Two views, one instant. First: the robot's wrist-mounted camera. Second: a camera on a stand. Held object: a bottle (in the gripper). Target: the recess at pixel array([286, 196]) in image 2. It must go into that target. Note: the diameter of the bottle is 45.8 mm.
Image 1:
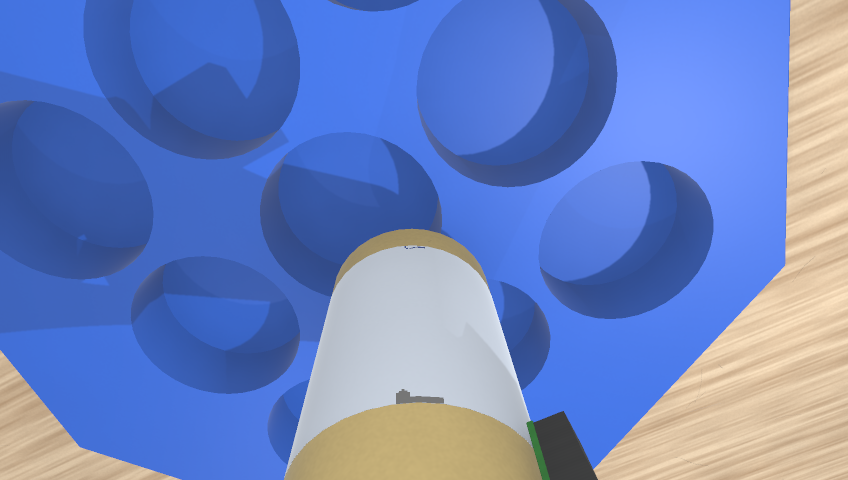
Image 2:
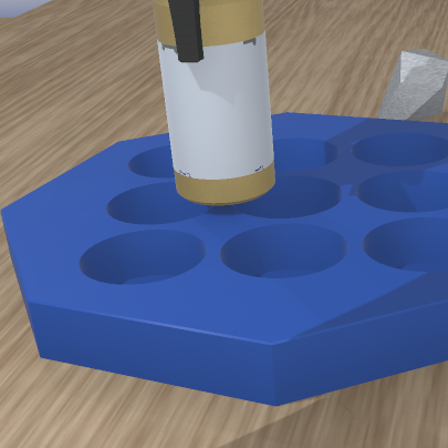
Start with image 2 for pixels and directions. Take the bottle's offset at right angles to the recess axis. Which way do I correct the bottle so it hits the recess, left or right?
right
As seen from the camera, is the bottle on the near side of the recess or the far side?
far
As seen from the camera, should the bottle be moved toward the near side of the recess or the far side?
near
